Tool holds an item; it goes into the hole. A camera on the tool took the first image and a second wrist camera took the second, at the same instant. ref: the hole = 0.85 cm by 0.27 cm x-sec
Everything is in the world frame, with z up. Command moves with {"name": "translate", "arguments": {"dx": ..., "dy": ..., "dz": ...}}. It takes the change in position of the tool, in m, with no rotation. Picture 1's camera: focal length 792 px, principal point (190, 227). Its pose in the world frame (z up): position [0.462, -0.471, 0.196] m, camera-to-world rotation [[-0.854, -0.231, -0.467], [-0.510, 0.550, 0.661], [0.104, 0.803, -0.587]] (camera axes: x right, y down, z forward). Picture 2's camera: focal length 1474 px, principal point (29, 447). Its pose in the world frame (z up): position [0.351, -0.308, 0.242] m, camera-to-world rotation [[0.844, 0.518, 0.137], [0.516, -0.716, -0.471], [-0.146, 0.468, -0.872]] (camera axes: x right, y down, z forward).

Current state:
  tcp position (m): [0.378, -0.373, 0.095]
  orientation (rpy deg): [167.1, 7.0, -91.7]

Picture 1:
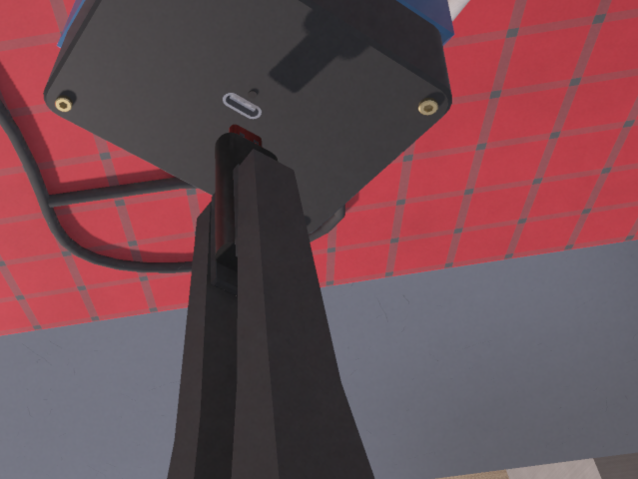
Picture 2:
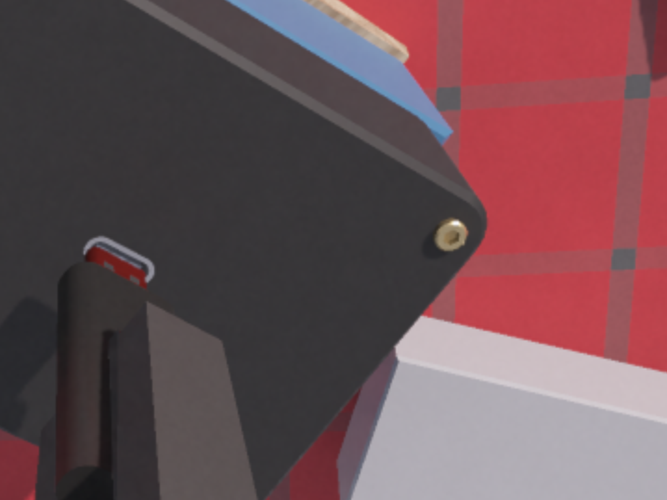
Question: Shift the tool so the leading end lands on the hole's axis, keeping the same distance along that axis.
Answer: {"name": "translate", "arguments": {"dx": 0.003, "dy": -0.002, "dz": -0.001}}
